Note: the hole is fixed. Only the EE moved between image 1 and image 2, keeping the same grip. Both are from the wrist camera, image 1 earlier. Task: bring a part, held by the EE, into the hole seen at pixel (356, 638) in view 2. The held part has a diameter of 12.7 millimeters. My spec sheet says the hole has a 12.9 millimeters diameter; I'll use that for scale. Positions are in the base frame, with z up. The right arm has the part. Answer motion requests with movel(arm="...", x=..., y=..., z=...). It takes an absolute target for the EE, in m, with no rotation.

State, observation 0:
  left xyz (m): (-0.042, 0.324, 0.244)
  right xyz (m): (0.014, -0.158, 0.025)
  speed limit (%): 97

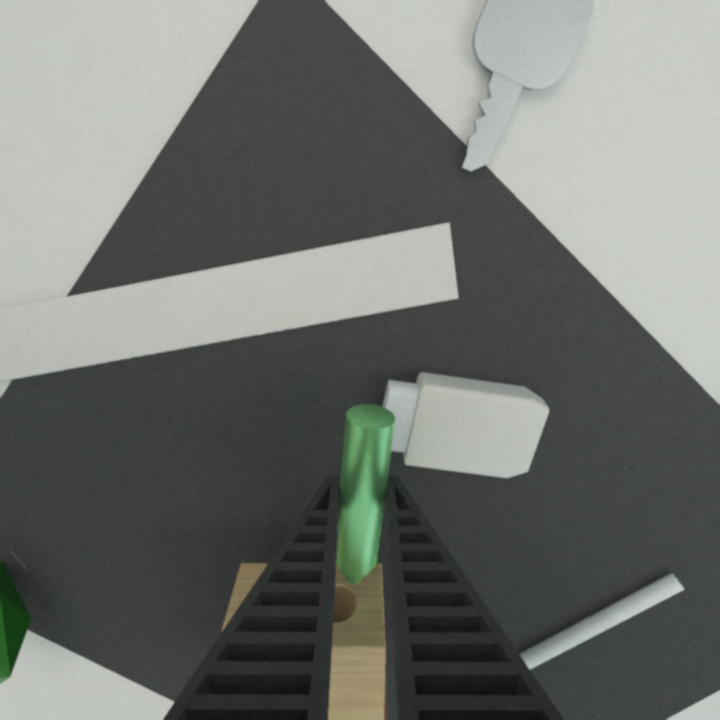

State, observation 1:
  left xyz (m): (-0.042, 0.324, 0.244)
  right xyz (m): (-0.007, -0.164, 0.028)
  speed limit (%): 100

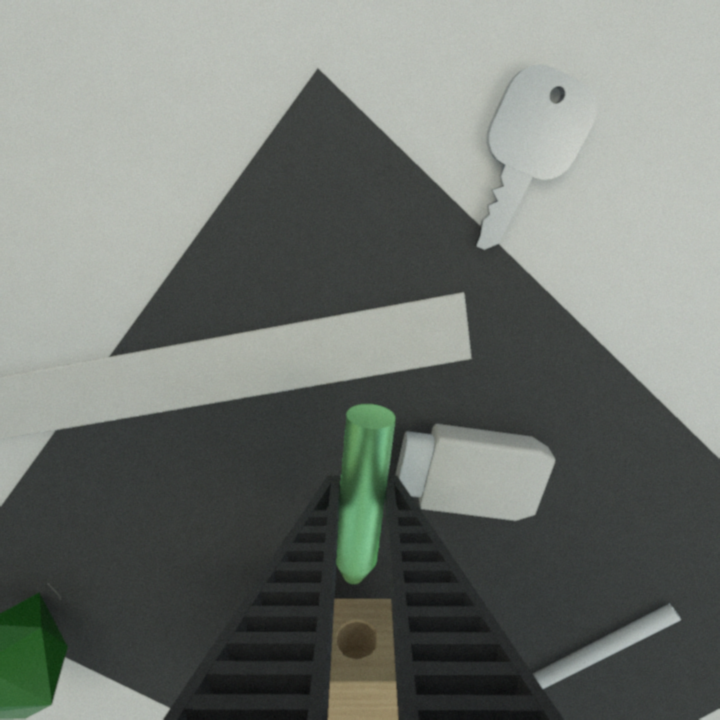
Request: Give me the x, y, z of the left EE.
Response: (-0.042, 0.324, 0.244)
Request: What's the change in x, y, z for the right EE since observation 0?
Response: (-0.021, -0.006, 0.003)
